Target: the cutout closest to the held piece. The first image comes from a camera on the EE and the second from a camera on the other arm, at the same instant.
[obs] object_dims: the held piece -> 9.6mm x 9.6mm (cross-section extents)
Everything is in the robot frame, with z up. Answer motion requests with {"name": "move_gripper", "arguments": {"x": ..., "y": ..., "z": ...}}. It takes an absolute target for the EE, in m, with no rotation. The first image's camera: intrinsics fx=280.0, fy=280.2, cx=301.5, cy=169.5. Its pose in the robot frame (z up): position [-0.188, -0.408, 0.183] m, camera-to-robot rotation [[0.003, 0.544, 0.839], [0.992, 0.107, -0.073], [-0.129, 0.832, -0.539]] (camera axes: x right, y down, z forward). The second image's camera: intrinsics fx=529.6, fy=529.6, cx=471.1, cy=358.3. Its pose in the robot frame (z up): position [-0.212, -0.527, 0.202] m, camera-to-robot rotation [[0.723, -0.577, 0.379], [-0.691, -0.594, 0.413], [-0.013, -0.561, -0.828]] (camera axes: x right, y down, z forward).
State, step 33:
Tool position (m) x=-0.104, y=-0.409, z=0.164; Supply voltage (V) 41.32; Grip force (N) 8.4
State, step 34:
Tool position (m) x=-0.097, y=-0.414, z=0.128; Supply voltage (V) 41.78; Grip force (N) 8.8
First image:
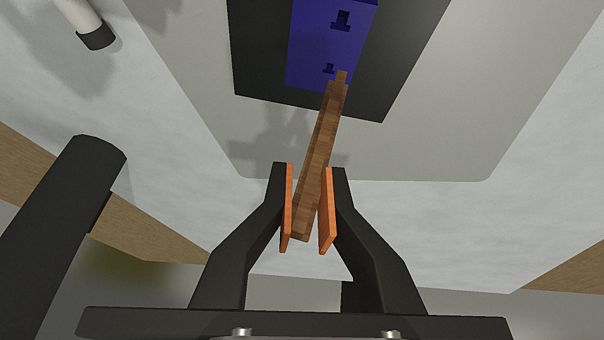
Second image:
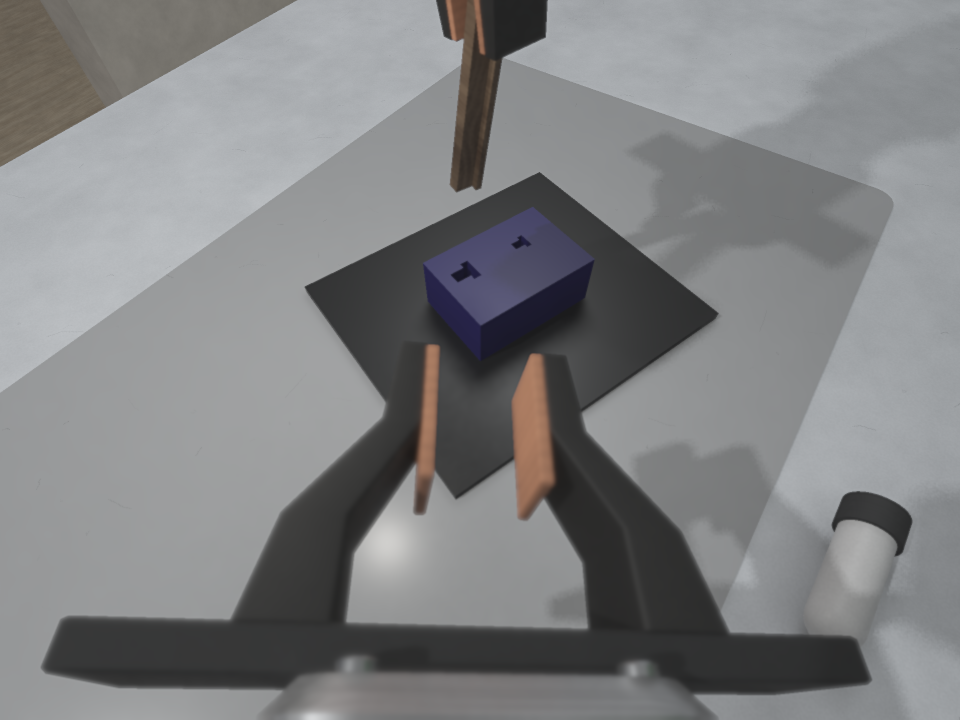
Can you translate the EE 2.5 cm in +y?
{"name": "move_gripper", "arguments": {"x": -0.097, "y": -0.389, "z": 0.128}}
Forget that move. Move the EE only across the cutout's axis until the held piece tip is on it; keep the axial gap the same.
{"name": "move_gripper", "arguments": {"x": -0.100, "y": -0.416, "z": 0.128}}
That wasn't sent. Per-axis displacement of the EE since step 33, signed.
x=0.007, y=-0.005, z=-0.036
